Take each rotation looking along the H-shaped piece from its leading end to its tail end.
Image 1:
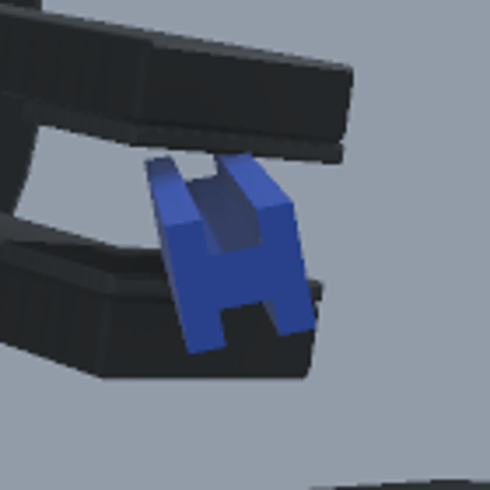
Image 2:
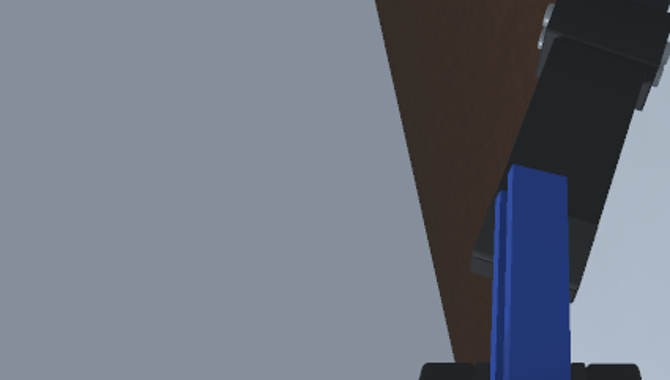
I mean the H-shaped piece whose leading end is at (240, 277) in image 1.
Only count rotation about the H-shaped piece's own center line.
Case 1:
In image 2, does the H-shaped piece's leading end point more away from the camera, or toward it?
Away

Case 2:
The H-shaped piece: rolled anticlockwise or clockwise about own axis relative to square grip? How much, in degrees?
19° anticlockwise
